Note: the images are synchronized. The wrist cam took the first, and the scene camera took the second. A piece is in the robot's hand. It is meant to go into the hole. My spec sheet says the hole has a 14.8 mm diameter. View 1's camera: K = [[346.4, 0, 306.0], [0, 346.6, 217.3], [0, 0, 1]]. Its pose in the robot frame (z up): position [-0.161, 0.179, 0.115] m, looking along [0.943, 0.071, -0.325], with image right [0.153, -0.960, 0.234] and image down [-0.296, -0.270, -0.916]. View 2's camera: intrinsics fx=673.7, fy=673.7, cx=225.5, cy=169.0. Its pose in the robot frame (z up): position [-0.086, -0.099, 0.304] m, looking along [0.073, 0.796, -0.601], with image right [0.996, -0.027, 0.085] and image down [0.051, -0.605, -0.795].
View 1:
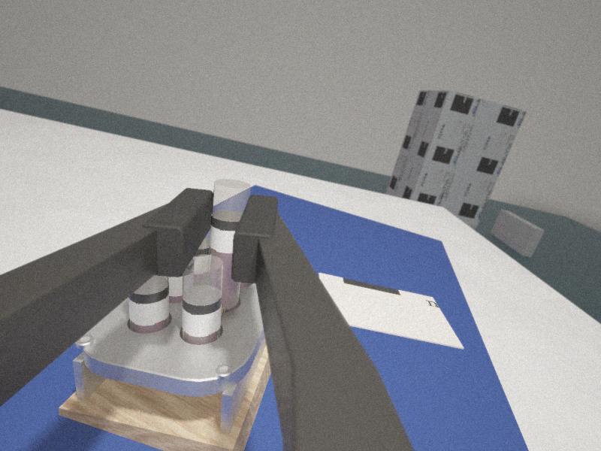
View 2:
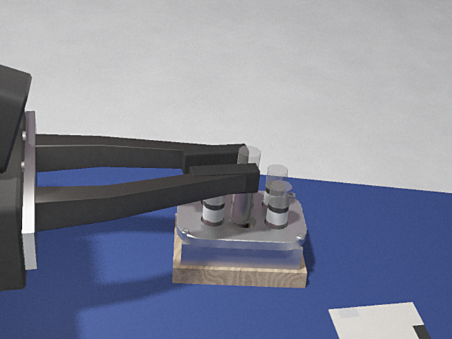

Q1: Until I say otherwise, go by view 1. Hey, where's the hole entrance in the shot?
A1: (222, 301)
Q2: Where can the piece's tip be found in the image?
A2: (221, 302)
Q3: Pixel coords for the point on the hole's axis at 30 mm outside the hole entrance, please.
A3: (225, 233)
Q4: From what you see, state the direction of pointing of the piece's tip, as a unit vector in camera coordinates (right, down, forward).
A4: [-0.15, 0.94, 0.30]
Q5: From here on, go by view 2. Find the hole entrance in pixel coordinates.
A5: (244, 221)
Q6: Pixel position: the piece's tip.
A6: (240, 219)
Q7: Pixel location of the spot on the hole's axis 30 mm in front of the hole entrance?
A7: (249, 179)
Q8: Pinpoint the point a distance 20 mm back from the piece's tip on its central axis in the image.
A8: (244, 192)
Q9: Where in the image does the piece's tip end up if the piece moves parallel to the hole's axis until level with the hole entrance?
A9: (240, 221)
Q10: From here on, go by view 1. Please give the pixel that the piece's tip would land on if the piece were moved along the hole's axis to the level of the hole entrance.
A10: (221, 305)
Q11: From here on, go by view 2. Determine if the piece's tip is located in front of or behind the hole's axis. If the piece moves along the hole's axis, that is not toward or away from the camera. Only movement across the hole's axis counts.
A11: in front
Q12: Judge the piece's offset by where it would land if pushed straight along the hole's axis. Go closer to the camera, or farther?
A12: Farther.
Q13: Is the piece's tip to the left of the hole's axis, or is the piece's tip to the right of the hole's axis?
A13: left
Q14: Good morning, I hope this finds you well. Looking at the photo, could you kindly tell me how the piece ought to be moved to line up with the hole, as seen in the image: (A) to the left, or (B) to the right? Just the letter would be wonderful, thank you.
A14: B
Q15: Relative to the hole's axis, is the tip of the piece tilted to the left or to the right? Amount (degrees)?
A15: 1° left
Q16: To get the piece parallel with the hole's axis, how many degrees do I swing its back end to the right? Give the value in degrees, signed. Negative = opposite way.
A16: -1
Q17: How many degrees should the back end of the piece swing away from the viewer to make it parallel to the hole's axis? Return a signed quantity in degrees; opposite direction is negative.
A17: +2
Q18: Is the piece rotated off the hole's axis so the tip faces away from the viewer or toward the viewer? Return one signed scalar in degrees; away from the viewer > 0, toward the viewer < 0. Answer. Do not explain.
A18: +2
